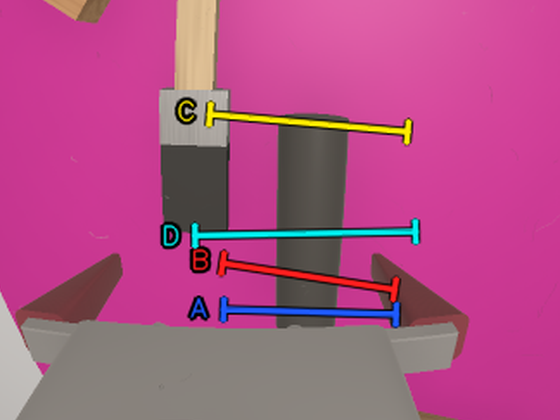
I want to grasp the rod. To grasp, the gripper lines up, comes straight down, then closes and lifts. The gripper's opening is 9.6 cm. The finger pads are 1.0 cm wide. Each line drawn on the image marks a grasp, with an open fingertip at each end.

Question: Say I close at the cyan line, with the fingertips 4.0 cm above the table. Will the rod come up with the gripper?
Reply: No
